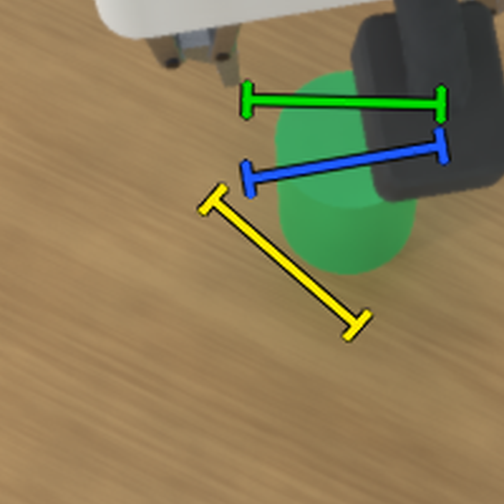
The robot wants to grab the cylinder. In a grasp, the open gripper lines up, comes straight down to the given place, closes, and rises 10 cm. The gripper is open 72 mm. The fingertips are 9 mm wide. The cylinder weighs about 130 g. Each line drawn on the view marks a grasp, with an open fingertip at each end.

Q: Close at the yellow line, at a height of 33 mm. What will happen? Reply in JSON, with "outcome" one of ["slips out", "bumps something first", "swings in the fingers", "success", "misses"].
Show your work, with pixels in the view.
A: Open fingertips: (212, 199) and (357, 325)
Way in: clear.
Between the pads: nothing. They close 10 mm to the side of it.
Answer: {"outcome": "misses"}
